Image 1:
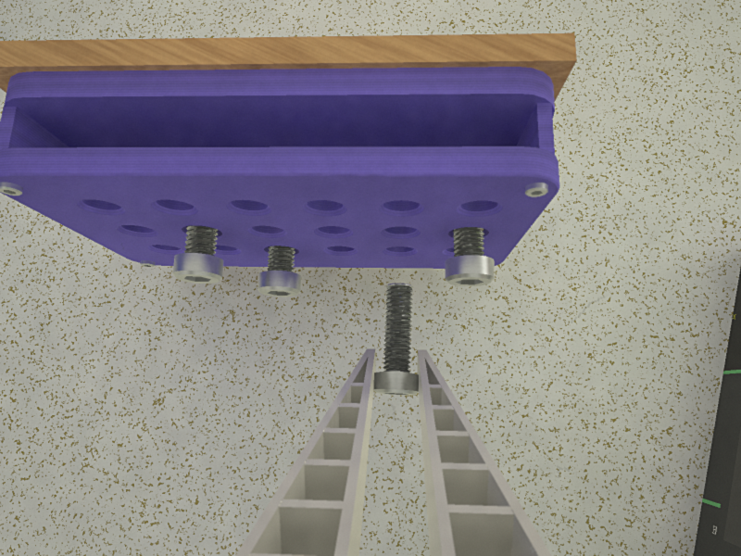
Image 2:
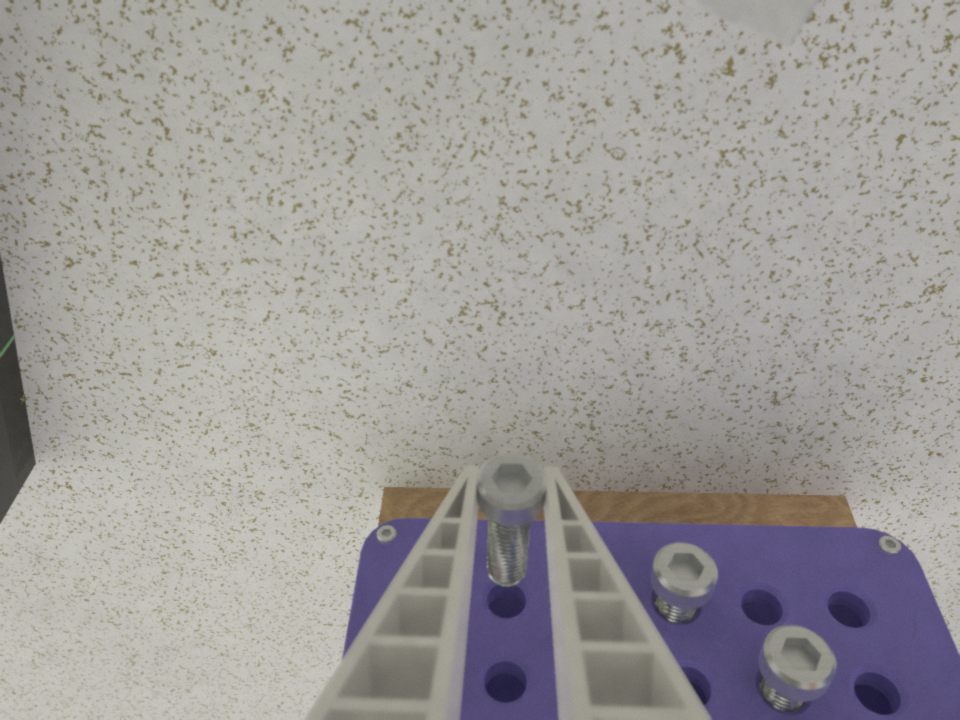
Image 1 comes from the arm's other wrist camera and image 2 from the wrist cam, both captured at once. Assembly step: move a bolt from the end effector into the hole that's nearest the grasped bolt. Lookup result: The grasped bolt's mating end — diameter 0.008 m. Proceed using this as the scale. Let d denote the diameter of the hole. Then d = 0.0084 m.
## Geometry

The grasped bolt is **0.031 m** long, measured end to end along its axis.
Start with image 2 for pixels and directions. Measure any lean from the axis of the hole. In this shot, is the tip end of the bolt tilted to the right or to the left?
It's tilted to the left.

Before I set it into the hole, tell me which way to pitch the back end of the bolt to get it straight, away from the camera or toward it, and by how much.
Away from the camera by 3°

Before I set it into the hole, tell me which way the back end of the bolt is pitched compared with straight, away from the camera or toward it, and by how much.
Toward the camera by 3°
